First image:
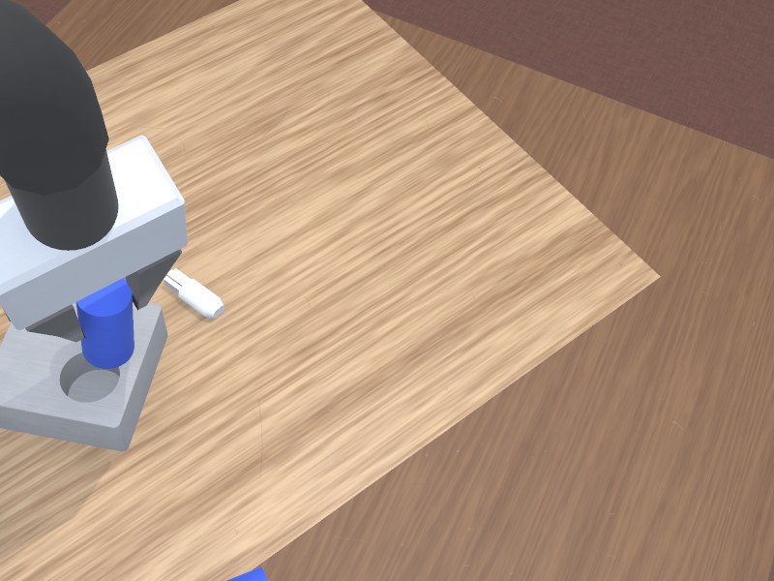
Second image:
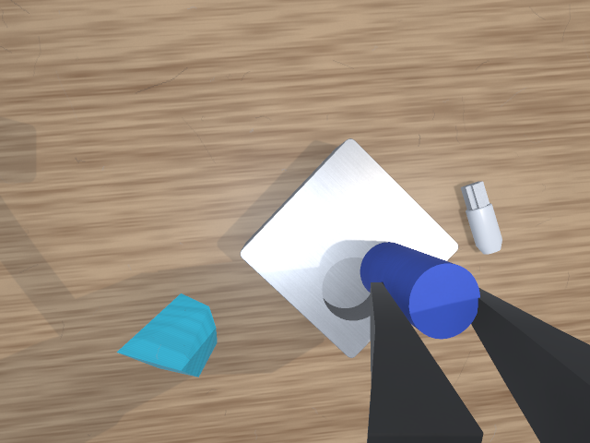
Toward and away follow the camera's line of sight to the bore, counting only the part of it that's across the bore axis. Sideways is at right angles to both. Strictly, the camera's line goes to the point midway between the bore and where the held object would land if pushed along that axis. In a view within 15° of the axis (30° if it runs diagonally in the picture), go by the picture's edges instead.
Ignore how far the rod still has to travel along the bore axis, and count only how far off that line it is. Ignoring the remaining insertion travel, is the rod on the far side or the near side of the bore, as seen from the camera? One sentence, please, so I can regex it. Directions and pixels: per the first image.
It is on the far side.

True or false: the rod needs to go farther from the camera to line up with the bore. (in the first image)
False

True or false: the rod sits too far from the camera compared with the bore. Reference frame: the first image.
True

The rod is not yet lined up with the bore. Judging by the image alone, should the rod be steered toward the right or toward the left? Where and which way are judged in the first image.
Toward the left

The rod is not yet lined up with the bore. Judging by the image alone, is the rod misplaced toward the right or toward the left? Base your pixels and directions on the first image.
Toward the right

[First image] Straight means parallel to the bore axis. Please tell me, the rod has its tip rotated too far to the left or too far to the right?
Too far to the left.
